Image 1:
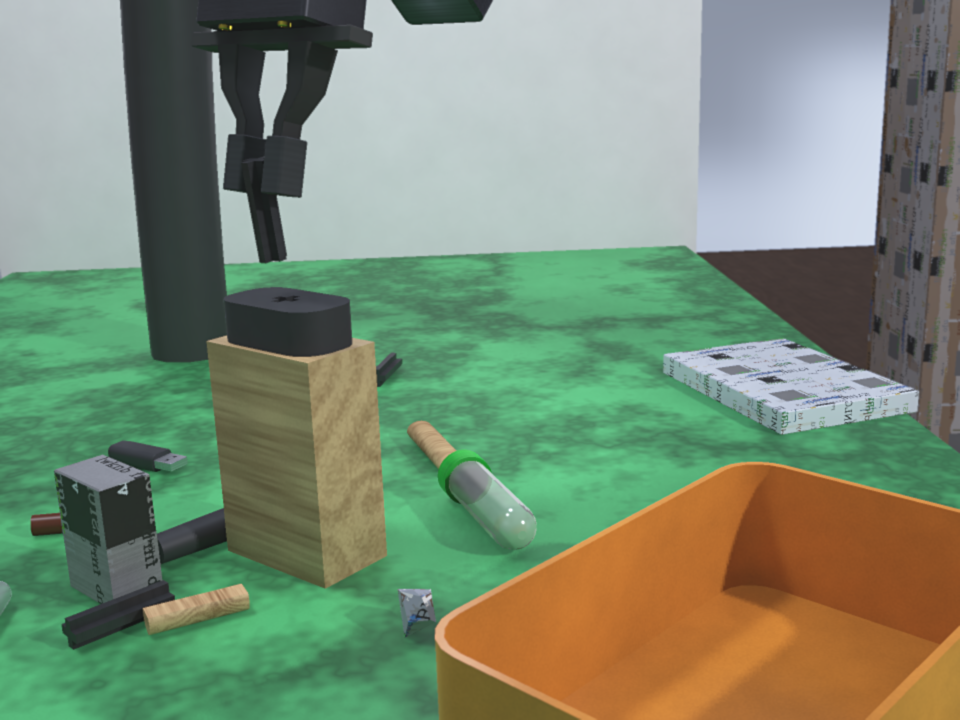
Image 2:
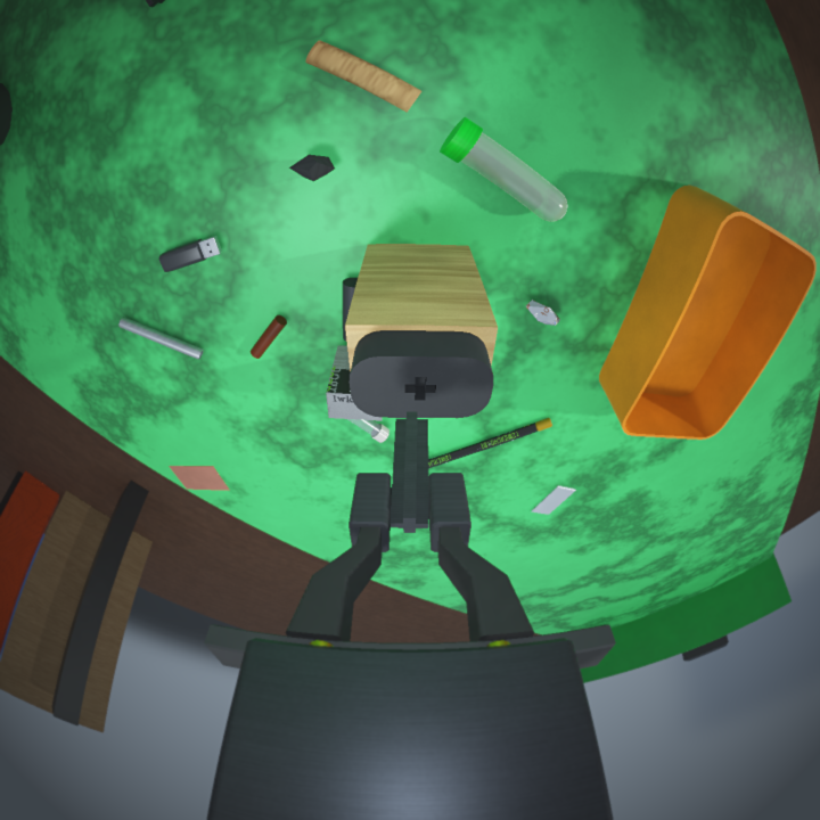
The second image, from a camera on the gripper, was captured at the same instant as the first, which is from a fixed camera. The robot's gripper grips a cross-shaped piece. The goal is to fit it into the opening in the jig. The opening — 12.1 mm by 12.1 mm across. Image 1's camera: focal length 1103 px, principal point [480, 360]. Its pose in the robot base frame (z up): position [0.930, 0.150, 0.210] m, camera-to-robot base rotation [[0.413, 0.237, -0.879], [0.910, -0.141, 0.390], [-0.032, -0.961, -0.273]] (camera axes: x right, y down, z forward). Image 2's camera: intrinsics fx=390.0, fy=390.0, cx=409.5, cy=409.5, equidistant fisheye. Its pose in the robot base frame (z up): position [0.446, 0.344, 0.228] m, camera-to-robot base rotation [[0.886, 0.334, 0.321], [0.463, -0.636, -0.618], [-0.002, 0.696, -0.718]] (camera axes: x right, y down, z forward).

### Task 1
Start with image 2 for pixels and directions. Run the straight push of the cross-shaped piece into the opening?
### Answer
Not yet. Swing the cross-shaped piece's back end 5.9° nearer to the camera, pivoting on its tip. Shift the cross-shaped piece 3.4 mm to the right and 1.7 mm nearer to the camera. Then push it straight in.
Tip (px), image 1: [273, 259]
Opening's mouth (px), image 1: [285, 298]
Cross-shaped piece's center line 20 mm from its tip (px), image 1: [264, 211]
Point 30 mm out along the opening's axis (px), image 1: [279, 225]
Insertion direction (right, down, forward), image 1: [0.03, 0.96, 0.27]
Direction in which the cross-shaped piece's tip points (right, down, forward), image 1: [0.11, 0.93, 0.34]
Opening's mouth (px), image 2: [420, 388]
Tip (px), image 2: [411, 422]
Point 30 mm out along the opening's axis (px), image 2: [421, 447]
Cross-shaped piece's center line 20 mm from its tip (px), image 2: [410, 469]
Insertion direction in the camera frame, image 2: [0.00, -0.70, 0.72]
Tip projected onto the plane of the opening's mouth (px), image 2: [411, 392]
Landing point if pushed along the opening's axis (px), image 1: [276, 298]
